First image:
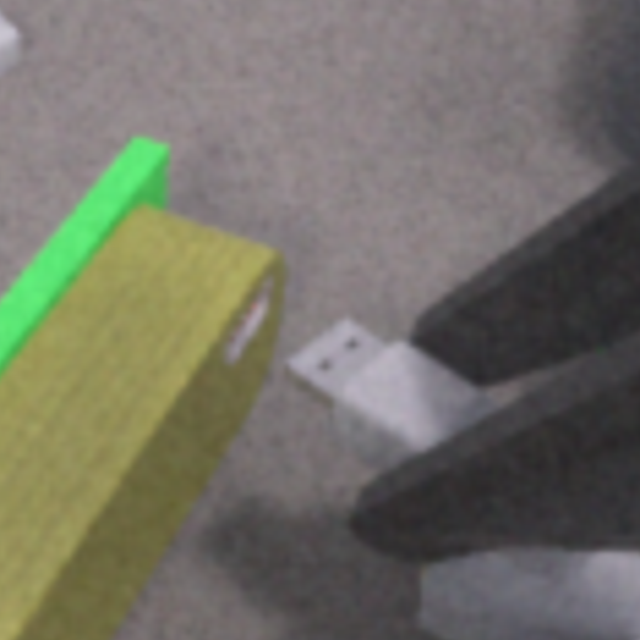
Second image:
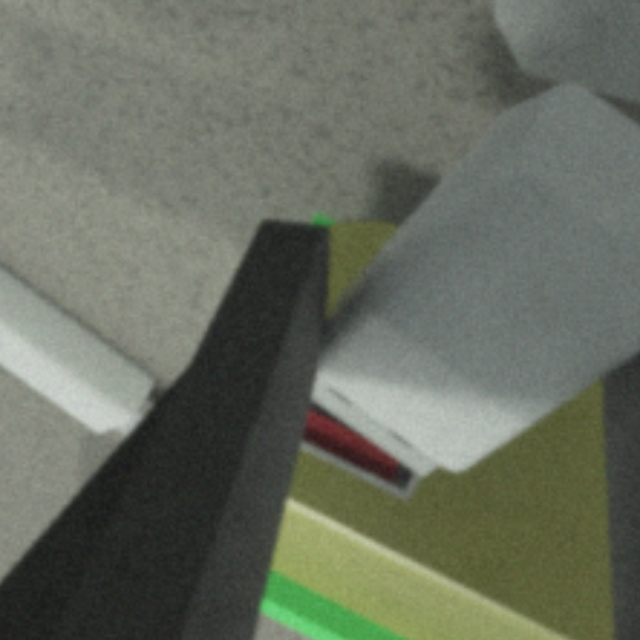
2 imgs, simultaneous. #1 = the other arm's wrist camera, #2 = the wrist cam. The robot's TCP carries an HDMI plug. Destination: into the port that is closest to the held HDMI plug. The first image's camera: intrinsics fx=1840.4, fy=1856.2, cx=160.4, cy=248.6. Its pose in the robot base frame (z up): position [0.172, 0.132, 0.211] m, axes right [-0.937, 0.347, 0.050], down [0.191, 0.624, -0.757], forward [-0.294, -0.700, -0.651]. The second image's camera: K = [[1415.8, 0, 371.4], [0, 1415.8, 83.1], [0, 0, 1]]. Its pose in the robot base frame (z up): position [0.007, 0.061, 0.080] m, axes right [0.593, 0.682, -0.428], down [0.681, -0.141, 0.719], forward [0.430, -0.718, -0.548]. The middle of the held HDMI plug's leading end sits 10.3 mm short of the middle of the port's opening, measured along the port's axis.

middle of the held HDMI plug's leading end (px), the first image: [311, 351]
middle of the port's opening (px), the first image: [249, 324]
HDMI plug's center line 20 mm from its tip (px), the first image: [426, 429]
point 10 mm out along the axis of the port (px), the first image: [313, 347]
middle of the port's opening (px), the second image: [345, 432]
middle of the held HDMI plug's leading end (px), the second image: [367, 410]
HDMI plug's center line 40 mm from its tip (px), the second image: [577, 225]
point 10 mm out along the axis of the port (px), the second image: [352, 389]
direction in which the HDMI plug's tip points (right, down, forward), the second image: [-0.34, 0.49, 0.80]
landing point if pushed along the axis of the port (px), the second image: [359, 453]
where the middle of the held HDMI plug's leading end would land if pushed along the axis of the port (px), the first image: [244, 326]

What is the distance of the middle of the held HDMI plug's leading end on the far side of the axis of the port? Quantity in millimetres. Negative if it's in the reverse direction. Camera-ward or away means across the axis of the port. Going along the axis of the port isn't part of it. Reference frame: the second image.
-1.8

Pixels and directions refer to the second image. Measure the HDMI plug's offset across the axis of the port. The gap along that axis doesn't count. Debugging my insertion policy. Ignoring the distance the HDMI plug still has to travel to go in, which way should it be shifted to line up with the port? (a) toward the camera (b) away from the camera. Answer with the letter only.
b

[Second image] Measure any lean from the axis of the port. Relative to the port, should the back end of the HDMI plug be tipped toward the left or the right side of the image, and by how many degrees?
Toward the left side, 16 degrees

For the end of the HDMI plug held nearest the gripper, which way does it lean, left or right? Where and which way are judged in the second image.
right

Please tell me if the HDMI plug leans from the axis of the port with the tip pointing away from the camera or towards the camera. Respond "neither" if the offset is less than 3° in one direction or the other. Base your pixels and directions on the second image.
neither

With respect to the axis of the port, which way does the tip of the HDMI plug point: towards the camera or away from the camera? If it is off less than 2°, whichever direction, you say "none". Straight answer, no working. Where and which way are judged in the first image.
away

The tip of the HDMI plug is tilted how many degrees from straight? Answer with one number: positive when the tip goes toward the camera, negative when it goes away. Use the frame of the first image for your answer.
-9°
